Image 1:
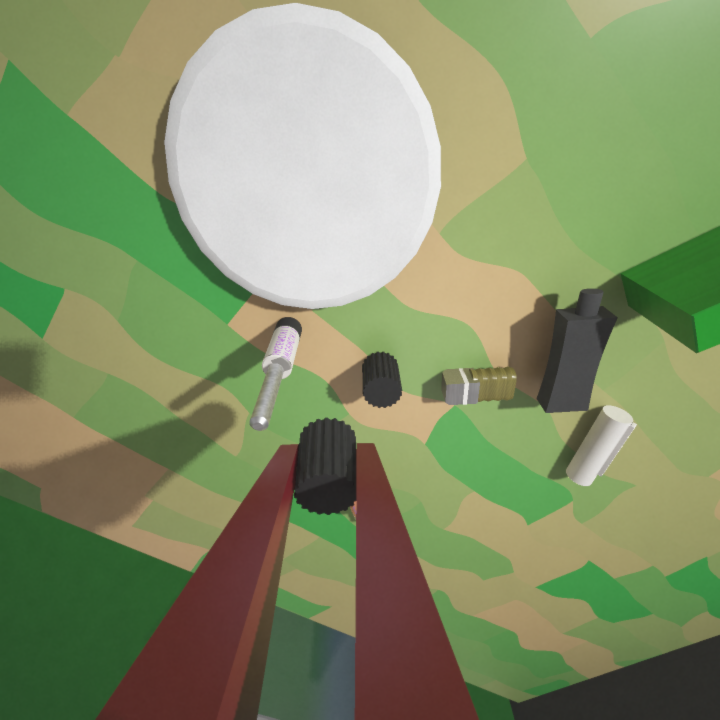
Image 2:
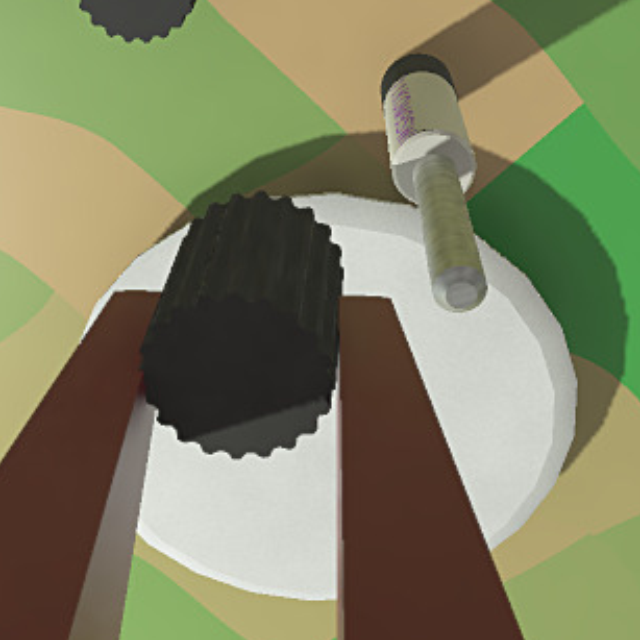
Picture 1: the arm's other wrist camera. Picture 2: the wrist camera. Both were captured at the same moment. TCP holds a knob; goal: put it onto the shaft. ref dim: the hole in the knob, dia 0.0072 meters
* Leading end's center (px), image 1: [327, 438]
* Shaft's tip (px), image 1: [258, 426]
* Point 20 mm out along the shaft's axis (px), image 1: [244, 470]
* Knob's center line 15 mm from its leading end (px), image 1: [327, 471]
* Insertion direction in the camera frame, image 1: [-0.01, -0.54, 0.84]
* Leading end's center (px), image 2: [261, 266]
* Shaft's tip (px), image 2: [461, 295]
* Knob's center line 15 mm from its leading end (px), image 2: [246, 332]
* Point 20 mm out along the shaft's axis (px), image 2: [482, 393]
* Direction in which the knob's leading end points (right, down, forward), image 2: [0.08, -0.47, 0.88]
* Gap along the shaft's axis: 0.18 cm
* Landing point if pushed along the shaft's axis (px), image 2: [262, 259]
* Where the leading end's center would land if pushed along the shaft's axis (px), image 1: [328, 434]
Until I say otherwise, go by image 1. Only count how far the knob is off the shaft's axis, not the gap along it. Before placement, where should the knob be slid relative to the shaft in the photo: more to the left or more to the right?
It should be slid more to the left.
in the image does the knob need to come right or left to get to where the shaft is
left
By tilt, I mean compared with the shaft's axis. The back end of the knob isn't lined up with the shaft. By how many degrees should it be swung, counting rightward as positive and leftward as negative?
-3°
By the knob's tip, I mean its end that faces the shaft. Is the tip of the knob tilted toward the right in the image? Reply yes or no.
no
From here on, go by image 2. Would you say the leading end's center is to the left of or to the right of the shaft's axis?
Left
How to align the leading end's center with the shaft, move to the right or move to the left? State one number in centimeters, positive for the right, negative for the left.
+2.41
